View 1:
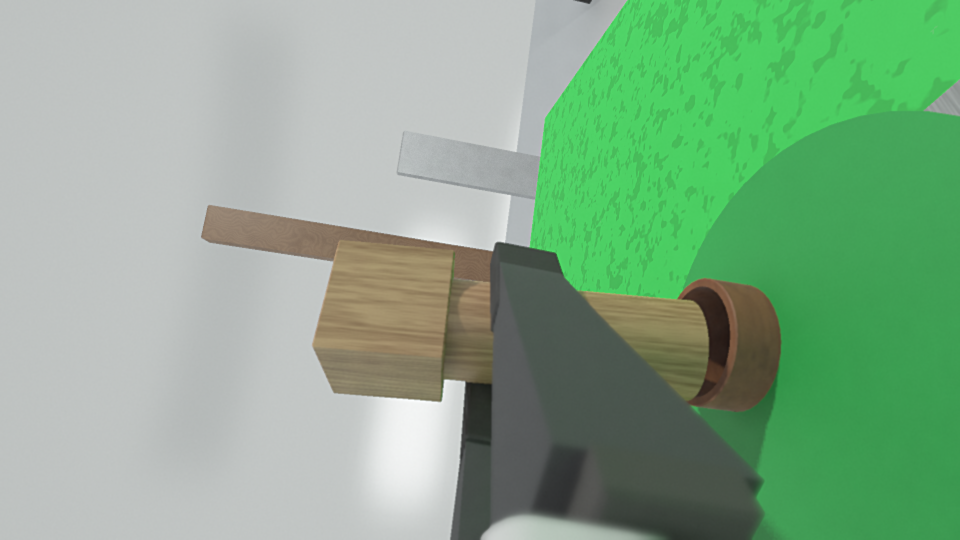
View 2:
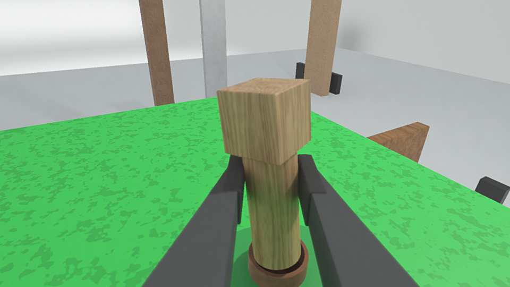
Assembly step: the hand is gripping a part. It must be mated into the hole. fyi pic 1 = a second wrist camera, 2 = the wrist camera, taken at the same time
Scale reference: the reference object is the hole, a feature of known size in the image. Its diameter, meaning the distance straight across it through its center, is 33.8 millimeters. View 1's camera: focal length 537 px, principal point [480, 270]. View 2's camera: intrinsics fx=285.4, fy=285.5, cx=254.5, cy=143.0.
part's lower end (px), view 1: [686, 349]
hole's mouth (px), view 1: [695, 341]
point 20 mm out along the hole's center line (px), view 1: [634, 332]
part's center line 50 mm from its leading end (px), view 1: [519, 335]
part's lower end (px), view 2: [276, 251]
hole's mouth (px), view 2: [278, 251]
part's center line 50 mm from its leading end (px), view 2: [271, 181]
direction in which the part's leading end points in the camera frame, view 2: [0.09, 0.92, 0.38]
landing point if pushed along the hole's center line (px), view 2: [276, 256]
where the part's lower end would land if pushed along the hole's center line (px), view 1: [699, 351]
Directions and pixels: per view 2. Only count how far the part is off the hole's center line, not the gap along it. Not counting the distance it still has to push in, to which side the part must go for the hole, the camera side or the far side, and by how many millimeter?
To the far side, 4.0 mm.
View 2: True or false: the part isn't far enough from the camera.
True
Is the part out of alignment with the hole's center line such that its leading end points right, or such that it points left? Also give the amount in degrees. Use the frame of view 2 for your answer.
right, 7°
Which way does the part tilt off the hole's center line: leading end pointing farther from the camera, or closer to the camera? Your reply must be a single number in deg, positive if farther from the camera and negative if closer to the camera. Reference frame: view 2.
-5
